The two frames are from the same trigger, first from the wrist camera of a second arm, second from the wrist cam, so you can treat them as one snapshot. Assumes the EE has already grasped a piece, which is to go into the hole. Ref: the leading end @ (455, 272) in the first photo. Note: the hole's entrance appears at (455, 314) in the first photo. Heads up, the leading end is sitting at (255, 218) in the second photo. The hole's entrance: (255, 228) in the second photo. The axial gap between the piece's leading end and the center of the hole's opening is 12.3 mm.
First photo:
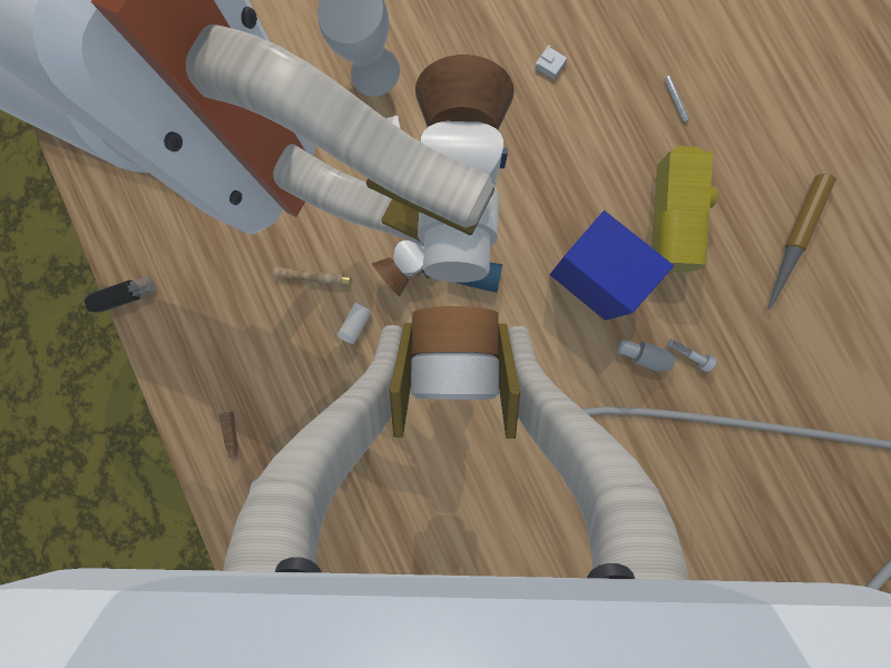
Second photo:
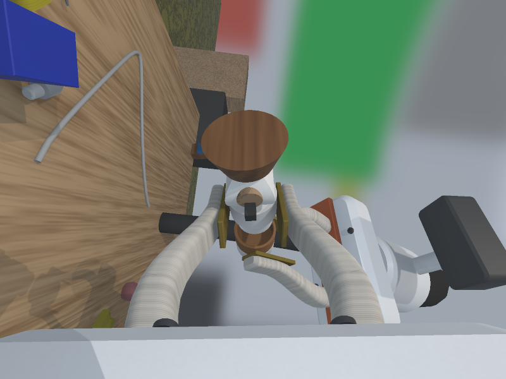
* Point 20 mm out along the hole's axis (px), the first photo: (455, 247)
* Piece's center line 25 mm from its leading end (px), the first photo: (459, 193)
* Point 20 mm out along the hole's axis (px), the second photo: (255, 212)
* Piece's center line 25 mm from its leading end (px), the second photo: (251, 192)
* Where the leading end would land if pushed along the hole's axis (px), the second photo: (255, 228)
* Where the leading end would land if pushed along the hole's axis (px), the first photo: (455, 314)
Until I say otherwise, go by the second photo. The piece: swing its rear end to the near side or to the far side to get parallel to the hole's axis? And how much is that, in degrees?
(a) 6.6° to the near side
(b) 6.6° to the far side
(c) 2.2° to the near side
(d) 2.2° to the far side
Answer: c
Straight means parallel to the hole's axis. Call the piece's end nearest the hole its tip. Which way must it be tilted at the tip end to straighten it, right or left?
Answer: left
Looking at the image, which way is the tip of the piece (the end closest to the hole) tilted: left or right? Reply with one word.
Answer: right
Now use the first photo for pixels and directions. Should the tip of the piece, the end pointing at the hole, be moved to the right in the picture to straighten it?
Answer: Yes
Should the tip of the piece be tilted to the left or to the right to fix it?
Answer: The tip should be tilted to the right.
